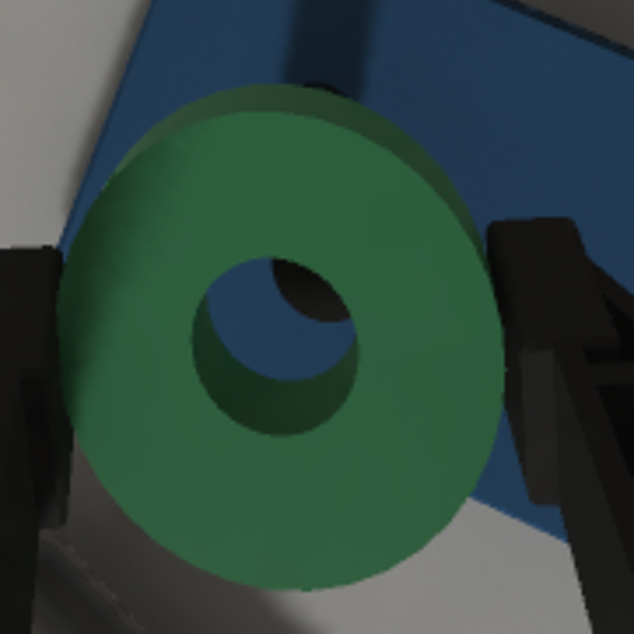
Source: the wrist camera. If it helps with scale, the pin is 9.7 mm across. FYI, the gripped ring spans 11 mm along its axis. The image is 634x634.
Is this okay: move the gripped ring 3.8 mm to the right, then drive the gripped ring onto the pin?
No. Swing the gripped ring's rear end 4° to the right, pivoting on its leading end. Then make that move, and guide it straight on.

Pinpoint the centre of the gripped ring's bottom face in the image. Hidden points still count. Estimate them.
(283, 298)

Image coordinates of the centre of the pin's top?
(327, 263)

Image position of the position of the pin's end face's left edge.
(271, 262)

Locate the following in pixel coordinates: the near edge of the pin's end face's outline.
(324, 205)

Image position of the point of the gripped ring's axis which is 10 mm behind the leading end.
(275, 341)

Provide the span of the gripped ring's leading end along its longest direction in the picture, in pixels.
446

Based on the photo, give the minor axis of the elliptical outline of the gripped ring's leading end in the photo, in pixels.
404

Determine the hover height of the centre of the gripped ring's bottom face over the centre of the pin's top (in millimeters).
9.9

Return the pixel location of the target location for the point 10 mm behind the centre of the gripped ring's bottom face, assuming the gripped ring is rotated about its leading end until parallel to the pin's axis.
(283, 342)
